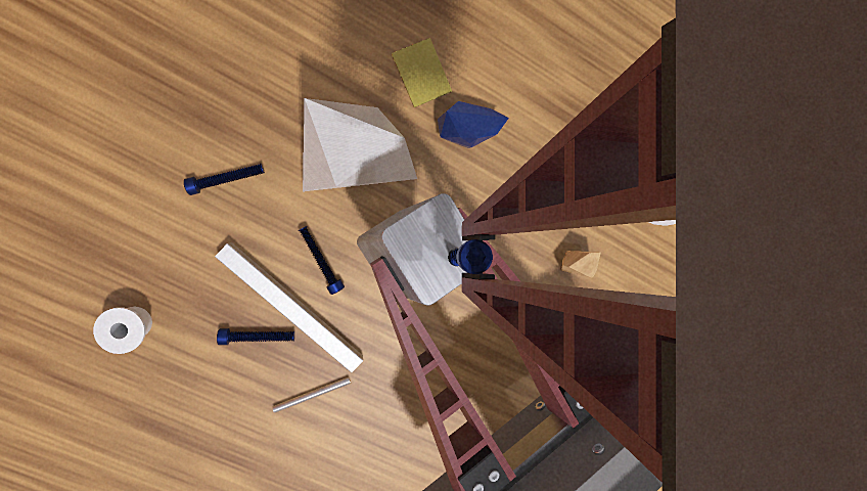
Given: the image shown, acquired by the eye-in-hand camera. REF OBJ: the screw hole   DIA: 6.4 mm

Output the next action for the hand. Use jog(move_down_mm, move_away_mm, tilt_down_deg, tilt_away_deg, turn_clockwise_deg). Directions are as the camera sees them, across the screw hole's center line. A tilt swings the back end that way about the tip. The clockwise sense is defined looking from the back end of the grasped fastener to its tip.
jog(-0.1, 0.0, 0, 12, 0)
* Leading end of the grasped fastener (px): (458, 257)
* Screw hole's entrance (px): (456, 257)
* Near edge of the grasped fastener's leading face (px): (449, 257)
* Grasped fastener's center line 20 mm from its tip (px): (465, 257)
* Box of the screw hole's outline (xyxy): [447, 248, 465, 266]
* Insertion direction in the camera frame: [-0.28, 0.01, 0.96]
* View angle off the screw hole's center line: 19°
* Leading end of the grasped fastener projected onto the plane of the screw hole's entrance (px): (456, 257)
